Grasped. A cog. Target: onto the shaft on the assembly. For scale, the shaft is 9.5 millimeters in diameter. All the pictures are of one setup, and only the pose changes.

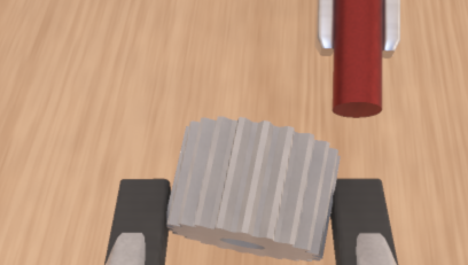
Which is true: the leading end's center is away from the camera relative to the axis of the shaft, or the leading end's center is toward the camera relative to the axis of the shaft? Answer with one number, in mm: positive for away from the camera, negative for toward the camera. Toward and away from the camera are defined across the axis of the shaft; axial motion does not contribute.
16.4
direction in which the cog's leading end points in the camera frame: [0.20, -0.96, 0.20]
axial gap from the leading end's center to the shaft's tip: 2.7 mm

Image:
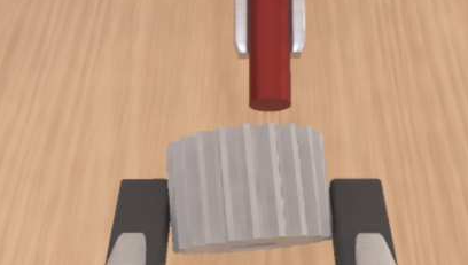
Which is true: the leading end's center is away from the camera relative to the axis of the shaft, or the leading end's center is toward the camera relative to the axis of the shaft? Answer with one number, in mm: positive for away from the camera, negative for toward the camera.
0.1
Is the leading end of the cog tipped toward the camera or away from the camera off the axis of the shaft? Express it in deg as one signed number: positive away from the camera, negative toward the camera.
-2
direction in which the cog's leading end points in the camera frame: [-0.09, -0.98, 0.17]
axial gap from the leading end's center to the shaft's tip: 8.9 mm

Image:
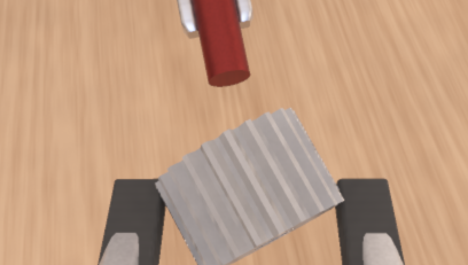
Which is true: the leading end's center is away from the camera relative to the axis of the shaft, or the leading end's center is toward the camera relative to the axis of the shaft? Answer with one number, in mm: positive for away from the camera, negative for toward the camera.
2.0
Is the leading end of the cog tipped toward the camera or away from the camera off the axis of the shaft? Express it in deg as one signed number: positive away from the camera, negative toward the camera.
-3
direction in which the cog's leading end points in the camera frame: [-0.47, -0.87, 0.13]
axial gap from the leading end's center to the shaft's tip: 14.9 mm
